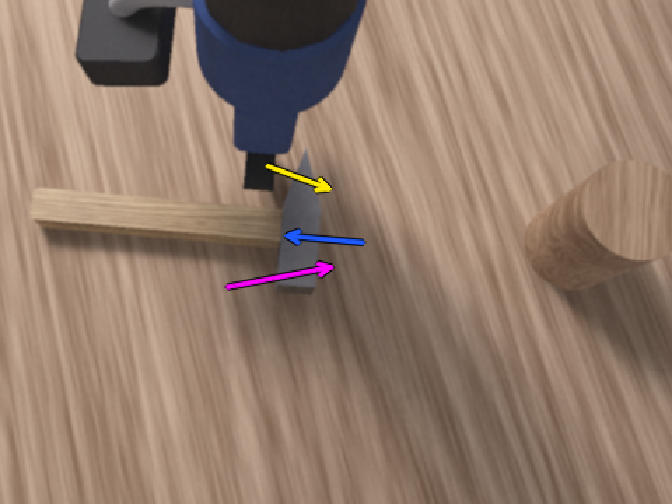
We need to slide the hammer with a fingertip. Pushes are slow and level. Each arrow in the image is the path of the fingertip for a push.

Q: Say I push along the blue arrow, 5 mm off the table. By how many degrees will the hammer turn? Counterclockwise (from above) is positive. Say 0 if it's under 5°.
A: 0
